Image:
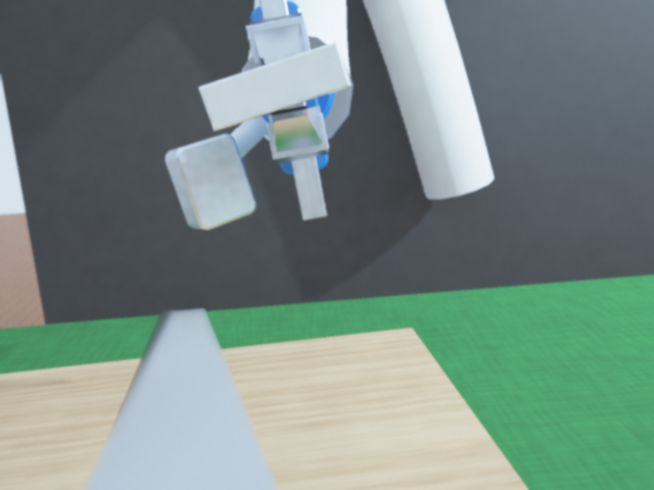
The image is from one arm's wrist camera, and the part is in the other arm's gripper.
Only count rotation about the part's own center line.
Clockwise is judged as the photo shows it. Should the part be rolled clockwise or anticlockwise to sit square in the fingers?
Clockwise
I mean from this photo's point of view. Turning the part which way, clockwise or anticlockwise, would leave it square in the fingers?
Clockwise
